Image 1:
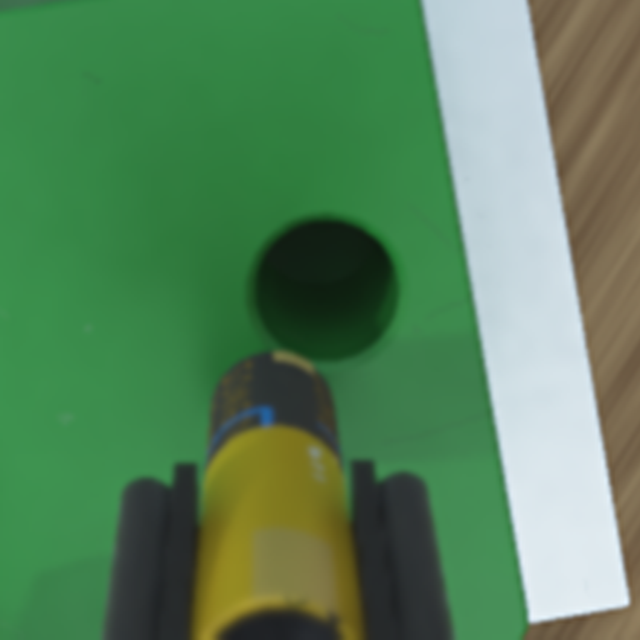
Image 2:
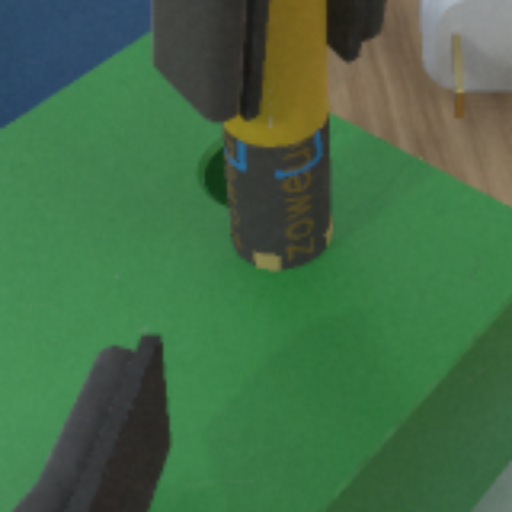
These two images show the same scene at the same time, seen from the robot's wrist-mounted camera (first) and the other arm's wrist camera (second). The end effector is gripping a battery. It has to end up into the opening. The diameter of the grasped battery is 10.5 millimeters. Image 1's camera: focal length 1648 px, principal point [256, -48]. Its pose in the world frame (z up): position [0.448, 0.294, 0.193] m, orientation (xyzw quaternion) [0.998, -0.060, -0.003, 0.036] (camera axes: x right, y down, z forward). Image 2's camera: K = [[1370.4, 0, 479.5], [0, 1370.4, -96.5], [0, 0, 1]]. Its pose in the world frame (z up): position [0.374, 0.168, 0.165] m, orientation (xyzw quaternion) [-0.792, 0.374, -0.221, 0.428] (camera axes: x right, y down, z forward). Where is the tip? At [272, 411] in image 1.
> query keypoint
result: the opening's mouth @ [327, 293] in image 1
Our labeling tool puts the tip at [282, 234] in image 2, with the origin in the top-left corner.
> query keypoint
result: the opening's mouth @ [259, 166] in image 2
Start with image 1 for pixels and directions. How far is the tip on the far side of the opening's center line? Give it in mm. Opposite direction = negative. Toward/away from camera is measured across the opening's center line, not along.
10
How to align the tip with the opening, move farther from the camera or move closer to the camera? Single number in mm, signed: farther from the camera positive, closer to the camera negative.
-10
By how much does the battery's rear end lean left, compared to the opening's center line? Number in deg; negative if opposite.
0
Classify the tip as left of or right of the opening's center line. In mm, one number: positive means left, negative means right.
5
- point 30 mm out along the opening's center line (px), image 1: [345, 420]
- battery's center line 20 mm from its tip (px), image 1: [274, 511]
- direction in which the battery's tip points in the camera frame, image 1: [0.00, -0.08, 1.00]
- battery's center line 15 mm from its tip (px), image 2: [276, 127]
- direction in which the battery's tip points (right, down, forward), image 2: [-0.04, 0.84, 0.54]
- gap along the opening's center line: 0 mm
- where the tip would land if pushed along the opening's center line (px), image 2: [282, 236]
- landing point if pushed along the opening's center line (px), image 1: [272, 410]
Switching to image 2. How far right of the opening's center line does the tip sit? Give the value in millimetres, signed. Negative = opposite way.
2
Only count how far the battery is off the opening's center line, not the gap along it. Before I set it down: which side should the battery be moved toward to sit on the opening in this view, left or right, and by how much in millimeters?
Left, 2 millimeters
